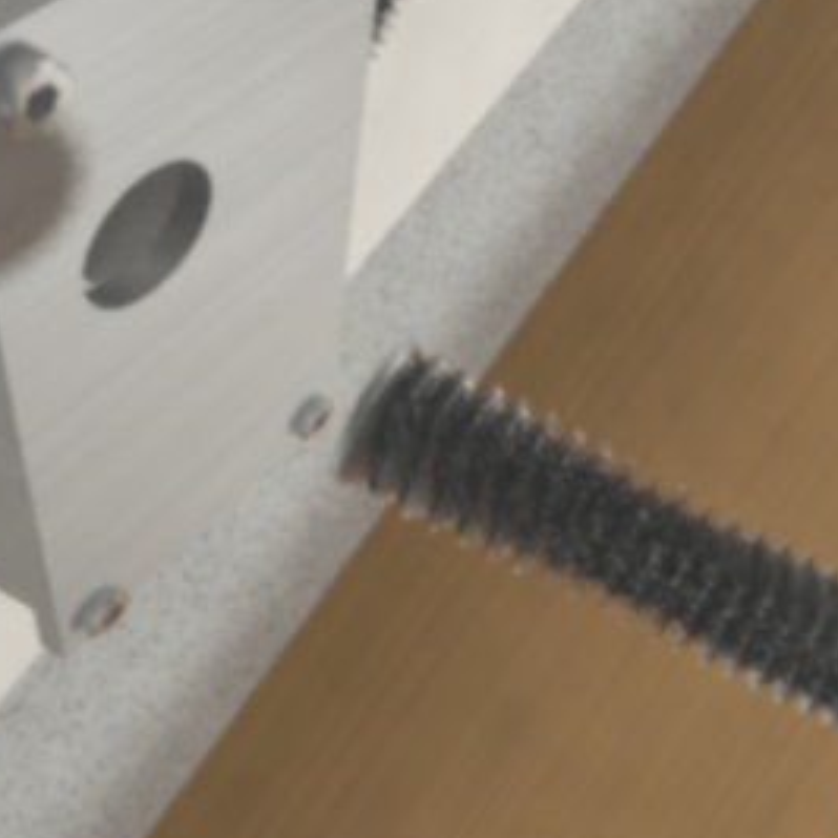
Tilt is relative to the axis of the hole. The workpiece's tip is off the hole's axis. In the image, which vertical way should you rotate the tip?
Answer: Up
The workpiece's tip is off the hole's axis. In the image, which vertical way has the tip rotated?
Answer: Down
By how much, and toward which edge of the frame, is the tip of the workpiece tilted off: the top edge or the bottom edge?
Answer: 5° toward the bottom edge
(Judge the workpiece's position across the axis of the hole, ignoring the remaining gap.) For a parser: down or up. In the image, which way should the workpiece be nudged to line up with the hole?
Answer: up
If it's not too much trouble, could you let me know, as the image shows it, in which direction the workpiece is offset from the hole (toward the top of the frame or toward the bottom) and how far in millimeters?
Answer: Toward the bottom of the frame, 2.6 mm
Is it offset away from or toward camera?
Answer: Away
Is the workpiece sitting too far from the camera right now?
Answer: Yes
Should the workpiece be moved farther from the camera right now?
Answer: No
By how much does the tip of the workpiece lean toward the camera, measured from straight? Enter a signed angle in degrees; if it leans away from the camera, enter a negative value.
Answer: 6°
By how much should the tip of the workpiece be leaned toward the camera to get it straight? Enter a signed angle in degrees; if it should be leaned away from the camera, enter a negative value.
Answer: -6°
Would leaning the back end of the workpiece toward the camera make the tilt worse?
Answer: No
